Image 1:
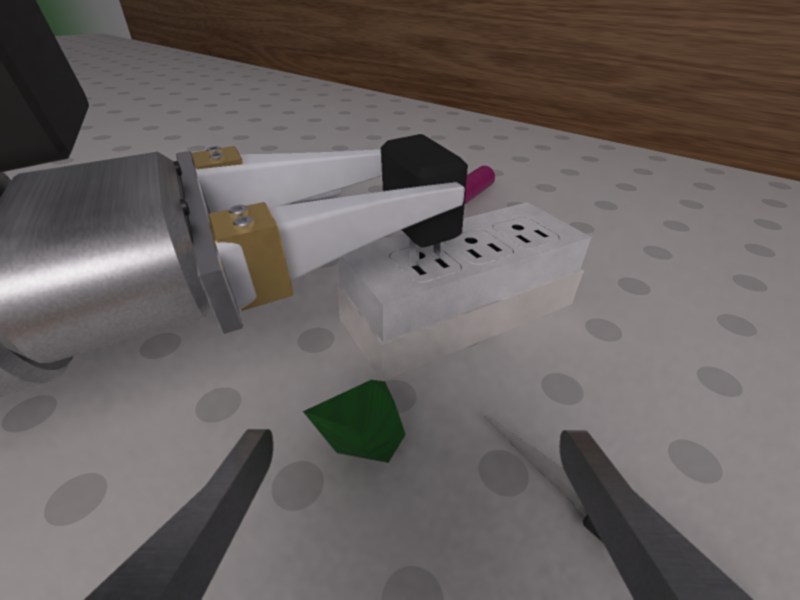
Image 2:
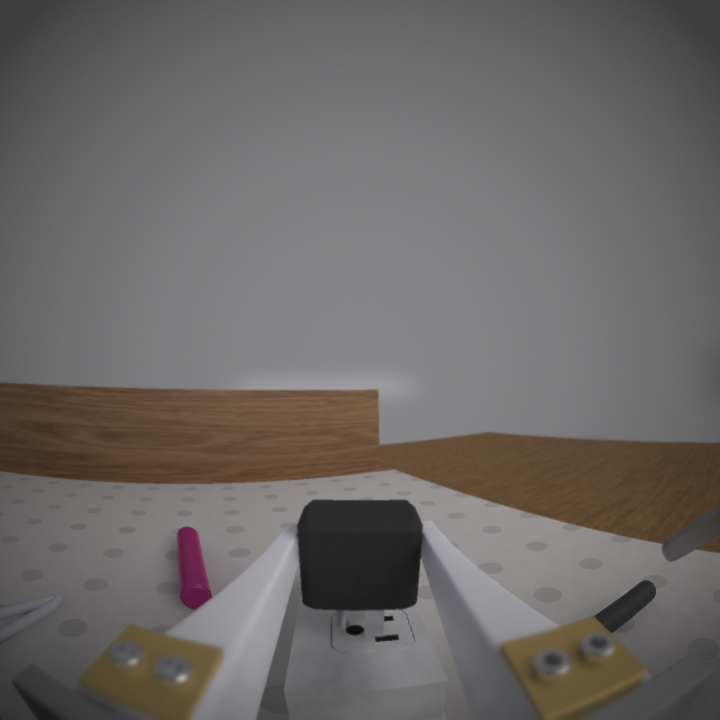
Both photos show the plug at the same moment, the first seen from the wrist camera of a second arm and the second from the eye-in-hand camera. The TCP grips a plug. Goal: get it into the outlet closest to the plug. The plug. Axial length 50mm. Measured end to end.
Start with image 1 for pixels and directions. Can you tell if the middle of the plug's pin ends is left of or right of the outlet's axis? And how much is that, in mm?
Left, 2 mm

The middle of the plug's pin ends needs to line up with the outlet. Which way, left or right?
Right
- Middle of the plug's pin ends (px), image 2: [359, 625]

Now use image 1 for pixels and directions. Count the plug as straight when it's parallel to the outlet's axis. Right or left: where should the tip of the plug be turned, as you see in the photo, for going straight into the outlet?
left

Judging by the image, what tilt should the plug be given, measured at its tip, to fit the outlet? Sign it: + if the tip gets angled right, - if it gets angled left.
-2°
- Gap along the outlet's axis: 2 mm
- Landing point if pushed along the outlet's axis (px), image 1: [420, 256]
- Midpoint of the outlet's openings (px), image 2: [370, 629]

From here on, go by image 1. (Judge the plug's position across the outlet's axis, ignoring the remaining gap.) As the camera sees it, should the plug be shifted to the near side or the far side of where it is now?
the near side

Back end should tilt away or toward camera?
away

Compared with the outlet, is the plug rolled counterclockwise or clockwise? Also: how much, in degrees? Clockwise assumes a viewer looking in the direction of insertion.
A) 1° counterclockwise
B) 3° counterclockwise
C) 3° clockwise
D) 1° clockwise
C

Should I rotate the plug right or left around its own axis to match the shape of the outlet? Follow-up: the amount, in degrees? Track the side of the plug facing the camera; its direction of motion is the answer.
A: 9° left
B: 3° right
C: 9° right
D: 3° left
B
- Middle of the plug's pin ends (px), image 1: [421, 253]
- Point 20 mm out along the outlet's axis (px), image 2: [370, 587]
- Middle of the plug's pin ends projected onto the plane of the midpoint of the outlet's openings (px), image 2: [359, 629]
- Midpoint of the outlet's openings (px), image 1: [424, 261]
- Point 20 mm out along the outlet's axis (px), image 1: [427, 223]
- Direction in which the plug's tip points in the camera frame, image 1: [0.02, 0.76, 0.65]

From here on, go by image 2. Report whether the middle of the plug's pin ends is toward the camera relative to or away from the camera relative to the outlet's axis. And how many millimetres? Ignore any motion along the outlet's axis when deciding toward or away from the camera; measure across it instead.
0 mm
